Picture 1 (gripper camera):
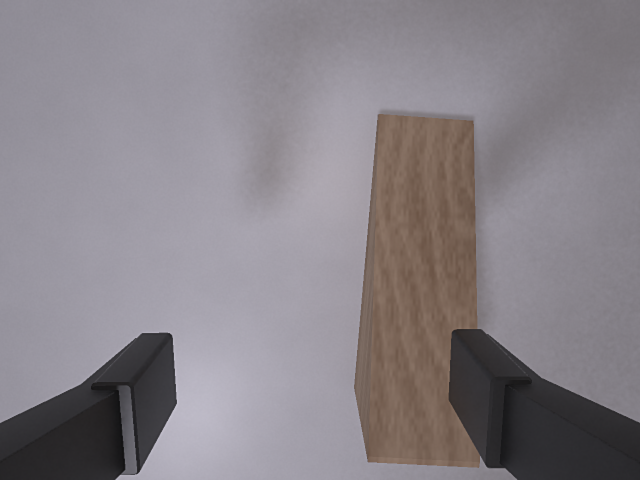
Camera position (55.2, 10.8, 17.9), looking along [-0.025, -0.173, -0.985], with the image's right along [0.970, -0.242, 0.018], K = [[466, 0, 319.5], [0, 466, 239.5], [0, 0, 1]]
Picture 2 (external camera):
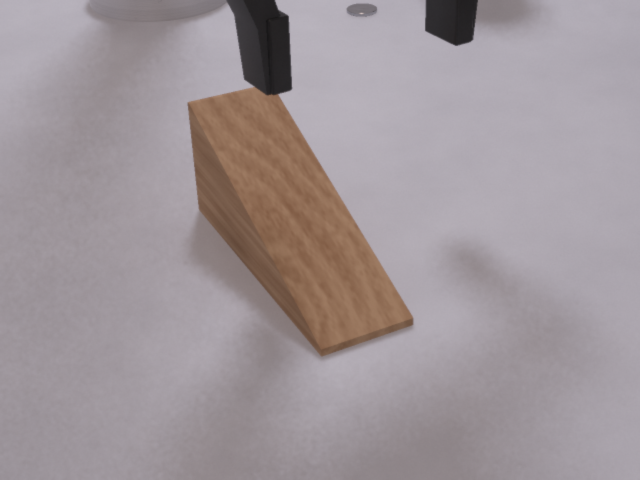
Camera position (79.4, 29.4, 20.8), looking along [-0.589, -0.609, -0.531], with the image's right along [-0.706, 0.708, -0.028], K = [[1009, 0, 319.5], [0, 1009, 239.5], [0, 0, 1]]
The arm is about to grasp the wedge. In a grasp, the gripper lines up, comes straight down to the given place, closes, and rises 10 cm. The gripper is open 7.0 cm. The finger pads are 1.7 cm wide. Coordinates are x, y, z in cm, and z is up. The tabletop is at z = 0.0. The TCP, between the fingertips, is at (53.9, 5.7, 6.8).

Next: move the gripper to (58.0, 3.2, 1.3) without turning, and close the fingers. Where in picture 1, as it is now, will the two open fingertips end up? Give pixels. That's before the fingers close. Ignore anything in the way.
(340, 337) and (524, 335)

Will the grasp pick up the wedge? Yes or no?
Yes
